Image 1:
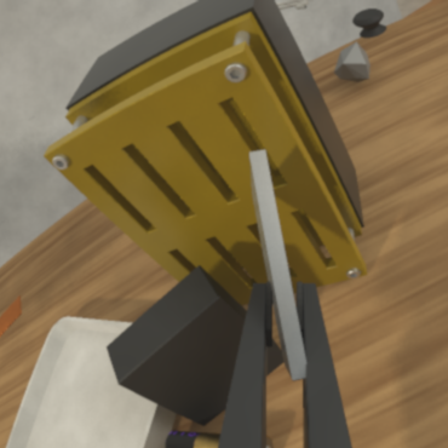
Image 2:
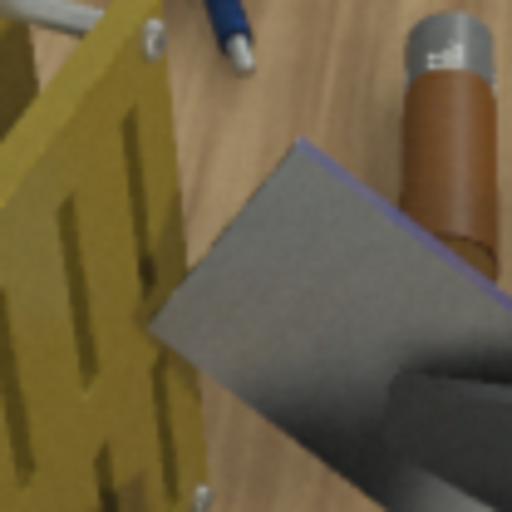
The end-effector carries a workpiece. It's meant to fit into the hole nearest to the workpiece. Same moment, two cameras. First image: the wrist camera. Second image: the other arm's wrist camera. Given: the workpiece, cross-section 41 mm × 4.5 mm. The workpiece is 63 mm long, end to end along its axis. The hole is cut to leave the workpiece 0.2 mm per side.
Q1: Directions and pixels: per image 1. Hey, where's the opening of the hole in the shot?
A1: (255, 146)
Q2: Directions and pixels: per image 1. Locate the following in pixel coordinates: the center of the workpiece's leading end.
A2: (257, 174)
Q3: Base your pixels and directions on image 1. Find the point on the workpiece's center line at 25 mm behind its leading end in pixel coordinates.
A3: (271, 250)
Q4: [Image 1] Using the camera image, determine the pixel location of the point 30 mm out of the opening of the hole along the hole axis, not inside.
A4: (250, 210)
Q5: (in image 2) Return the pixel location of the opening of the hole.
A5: (140, 208)
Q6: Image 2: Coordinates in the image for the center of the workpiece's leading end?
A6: (221, 232)
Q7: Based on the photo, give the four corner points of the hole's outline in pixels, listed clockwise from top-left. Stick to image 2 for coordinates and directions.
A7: (136, 103), (157, 287), (144, 308), (122, 123)
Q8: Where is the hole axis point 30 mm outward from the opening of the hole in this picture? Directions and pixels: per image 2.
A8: (314, 260)
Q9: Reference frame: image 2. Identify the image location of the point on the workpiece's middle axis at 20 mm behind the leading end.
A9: (322, 309)
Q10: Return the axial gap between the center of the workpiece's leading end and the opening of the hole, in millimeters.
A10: 14
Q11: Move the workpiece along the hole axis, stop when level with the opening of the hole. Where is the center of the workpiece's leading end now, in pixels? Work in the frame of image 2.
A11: (144, 209)
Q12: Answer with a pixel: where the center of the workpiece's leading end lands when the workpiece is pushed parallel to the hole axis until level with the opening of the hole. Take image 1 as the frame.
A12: (259, 147)
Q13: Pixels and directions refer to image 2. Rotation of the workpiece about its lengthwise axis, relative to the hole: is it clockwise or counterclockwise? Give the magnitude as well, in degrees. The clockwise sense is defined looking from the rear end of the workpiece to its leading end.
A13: 24 degrees clockwise
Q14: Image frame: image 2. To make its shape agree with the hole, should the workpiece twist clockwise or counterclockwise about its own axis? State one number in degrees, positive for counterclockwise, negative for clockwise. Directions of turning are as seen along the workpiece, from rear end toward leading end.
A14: 24
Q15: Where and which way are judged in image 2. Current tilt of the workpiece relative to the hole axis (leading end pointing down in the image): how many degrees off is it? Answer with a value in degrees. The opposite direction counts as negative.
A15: -21
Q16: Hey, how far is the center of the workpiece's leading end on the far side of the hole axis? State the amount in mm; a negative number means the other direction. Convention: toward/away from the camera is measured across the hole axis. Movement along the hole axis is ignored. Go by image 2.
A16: 1
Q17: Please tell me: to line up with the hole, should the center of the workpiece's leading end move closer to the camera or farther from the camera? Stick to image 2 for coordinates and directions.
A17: closer
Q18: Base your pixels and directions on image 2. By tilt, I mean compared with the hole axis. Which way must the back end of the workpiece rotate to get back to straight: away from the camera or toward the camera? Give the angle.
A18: Toward the camera, 24°
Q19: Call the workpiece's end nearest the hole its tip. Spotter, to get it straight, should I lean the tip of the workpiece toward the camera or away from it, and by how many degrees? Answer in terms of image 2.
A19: Away from the camera, 24°
